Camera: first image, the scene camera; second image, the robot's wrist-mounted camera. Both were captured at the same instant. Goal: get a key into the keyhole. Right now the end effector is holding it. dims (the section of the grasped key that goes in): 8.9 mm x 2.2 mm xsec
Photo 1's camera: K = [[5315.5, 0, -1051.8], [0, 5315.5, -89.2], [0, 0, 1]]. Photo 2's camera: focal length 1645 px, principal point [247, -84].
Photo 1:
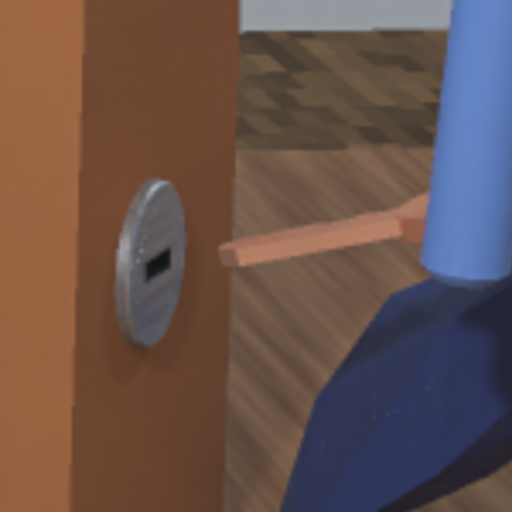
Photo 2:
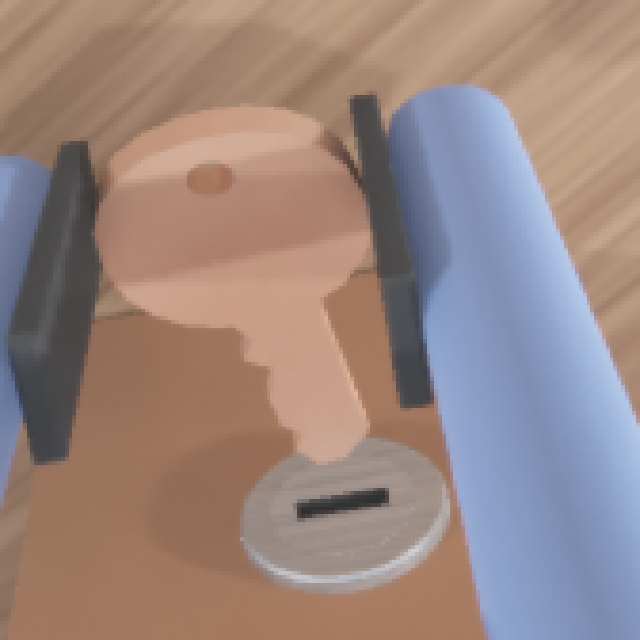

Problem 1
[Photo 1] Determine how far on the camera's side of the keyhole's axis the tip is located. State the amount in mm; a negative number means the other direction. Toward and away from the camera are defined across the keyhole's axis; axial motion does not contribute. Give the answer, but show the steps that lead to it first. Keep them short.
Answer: Photo 1: tip at [222, 254], keyhole at [157, 265]
Photo 2: tip at [330, 451], keyhole at [342, 503]
Let g be the gap along the axis, d the offset away from photo 1's camera, and s the offset downward in photo 1
s ≈ -2.3 mm
In photo 1 it looks 7.7 mm out along the axis: 0.95 g + 0.31 d = 7.7
In photo 2 it looks 0.0 mm across the axis (right is positive): -0.94 d + 0.33 s = 0.0
Solving: g = 8.4 mm, d = -0.8 mm
Answer: +0.8

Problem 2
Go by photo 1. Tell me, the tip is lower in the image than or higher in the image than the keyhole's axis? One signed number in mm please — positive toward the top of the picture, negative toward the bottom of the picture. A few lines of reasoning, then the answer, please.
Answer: Tip at [222, 254], keyhole at [157, 265]
Gap along the axis ≈ 8.3 mm
Pushed straight in, it lands at [158, 246]
Its miss has a component of 18.6 px toward the top of the picture
Scale that way ≈ 7.98 px/mm
Offset = 18.6 / 7.98 = 2.3 mm
Answer: +2.3

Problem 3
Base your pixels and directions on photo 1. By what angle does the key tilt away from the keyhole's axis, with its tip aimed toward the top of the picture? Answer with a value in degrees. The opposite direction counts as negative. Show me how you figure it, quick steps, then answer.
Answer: Tip at [222, 254]
20 mm back along its center line: [380, 224]
If it were straight, that would be at [381, 274]
The difference has a component of 49.8 px toward the top of the picture
At about 8.16 px/mm, that's 49.8 / 8.16 = 6.1 mm
Its back end leans asin(6.1 / 20) = 18° that way, so its tip points toward the bottom of the picture
Answer: -18
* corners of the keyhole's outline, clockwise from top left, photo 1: [145, 262], [170, 246], [170, 267], [144, 284]
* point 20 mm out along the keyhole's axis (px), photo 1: [314, 285]
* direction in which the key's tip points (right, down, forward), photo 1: [-0.86, 0.21, 0.47]
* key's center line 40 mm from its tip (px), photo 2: [213, 176]
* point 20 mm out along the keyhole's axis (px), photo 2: [306, 337]
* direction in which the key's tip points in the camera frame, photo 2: [0.28, 0.77, 0.58]
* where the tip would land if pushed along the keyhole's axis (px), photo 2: [345, 519]
